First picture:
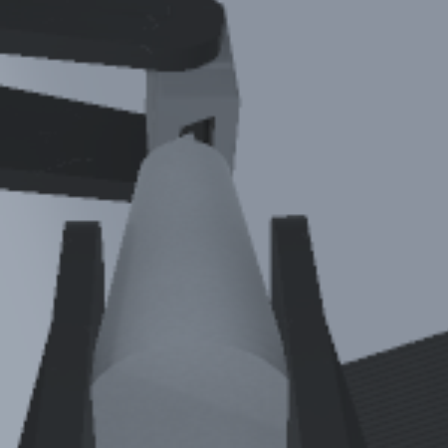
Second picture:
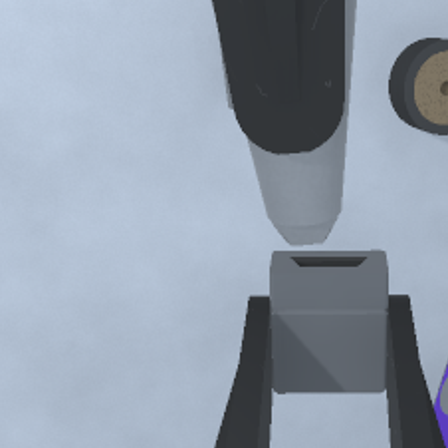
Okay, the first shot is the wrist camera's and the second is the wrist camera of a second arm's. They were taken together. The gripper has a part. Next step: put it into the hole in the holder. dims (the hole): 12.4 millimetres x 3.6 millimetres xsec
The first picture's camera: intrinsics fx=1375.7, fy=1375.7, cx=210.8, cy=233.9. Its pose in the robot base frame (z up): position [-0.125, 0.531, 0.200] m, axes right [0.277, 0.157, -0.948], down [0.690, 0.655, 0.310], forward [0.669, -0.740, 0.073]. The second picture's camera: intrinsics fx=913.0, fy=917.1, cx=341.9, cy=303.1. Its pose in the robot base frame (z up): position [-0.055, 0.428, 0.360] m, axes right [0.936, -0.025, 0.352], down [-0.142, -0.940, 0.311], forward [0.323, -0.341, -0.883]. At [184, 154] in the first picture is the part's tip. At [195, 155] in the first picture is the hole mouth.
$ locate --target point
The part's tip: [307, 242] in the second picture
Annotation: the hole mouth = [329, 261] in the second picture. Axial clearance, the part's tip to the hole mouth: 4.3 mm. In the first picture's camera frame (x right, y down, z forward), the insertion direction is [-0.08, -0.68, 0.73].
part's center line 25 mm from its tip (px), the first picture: [187, 272]
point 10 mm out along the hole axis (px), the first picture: [201, 202]
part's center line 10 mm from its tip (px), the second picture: [302, 188]
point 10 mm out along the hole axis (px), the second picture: [328, 207]
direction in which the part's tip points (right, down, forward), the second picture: [0.07, 0.89, 0.46]
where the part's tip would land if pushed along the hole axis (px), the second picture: [307, 266]
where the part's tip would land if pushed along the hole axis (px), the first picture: [181, 134]
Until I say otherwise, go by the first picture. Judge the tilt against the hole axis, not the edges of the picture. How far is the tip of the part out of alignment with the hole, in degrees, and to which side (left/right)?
2.8 degrees, right
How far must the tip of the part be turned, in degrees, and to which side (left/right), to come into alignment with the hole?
2.8 degrees, left
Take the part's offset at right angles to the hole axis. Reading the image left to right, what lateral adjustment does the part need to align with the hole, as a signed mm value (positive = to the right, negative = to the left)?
+1.5 mm
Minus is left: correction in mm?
1.5 mm
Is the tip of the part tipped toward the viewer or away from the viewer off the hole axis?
away
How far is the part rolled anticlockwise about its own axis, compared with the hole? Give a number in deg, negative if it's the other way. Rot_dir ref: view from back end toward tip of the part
3.9
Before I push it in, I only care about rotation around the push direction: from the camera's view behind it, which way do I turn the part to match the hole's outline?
Clockwise
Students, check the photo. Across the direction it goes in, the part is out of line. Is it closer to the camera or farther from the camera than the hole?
Closer
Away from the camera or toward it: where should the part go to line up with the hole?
Away from it
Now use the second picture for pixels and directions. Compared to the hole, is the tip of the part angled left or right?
Right.
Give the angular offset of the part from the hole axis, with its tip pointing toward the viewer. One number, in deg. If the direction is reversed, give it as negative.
-3.4
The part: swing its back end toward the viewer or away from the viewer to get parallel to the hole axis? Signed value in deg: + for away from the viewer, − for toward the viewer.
3.4
